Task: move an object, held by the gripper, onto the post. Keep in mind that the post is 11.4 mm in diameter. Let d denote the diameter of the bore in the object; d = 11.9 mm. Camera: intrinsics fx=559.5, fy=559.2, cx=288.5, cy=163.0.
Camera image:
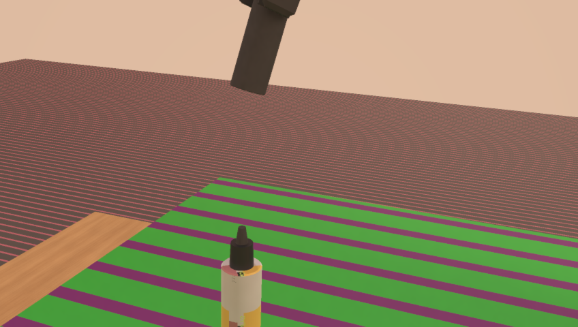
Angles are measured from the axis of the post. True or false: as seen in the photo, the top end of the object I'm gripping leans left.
False
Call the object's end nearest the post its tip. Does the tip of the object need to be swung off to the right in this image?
Yes.
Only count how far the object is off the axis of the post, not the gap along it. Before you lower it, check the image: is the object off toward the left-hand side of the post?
No
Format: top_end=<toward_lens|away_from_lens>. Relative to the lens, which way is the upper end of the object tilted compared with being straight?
top_end=away_from_lens
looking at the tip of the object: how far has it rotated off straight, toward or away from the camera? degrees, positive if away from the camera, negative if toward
-8°
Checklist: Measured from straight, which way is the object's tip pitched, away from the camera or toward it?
The tip is pitched 8° toward the camera.
